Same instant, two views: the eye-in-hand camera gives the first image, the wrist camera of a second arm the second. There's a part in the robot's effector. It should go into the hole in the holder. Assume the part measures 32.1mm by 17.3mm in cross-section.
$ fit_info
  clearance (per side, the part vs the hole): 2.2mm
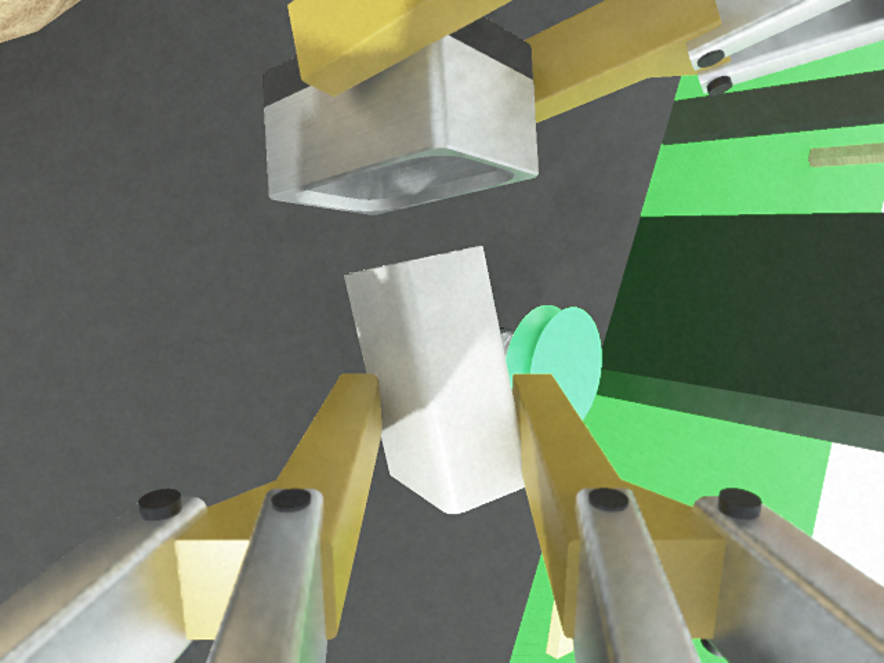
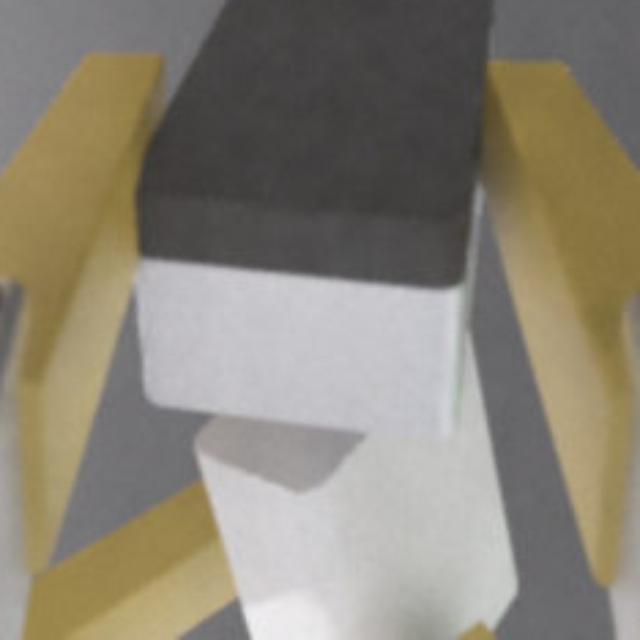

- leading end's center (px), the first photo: (407, 261)
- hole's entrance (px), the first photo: (400, 188)
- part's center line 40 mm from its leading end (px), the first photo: (451, 463)
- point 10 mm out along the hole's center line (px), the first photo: (403, 241)
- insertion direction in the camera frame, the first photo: [-0.06, -1.00, 0.00]
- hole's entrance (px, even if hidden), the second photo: (335, 270)
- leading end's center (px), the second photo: (334, 373)
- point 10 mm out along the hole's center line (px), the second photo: (335, 343)
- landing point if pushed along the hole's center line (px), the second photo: (333, 274)
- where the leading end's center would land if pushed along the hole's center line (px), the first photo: (403, 187)
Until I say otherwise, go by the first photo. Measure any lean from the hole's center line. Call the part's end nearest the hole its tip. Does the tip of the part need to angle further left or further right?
Further right
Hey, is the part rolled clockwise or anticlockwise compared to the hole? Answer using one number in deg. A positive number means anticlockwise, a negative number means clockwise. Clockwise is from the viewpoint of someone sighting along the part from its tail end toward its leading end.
26
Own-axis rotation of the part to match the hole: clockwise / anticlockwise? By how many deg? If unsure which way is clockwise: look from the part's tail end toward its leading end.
clockwise, 26 deg
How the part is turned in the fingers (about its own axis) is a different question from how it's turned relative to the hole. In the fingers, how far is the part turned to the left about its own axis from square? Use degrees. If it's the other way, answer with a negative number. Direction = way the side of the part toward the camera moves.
-25
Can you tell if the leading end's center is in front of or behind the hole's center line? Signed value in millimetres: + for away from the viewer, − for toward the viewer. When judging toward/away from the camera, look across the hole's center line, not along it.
-0.5
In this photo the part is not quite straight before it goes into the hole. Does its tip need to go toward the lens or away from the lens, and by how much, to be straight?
Away from the lens, 7°
